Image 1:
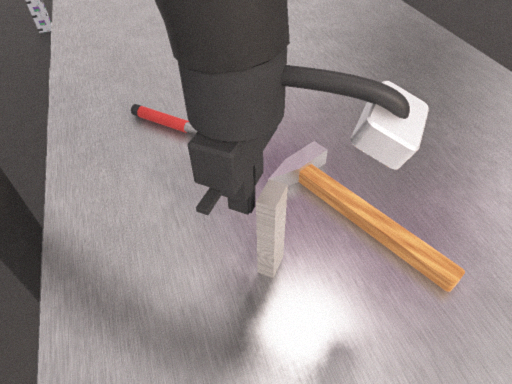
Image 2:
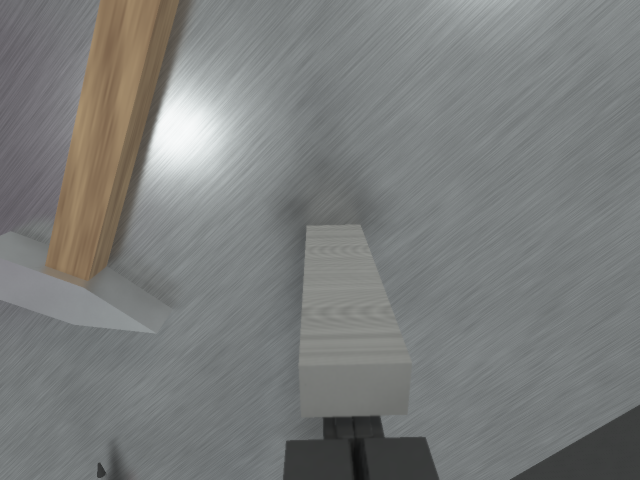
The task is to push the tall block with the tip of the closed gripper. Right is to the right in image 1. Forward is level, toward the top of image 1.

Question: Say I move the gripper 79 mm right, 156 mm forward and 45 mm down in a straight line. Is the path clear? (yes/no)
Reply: yes
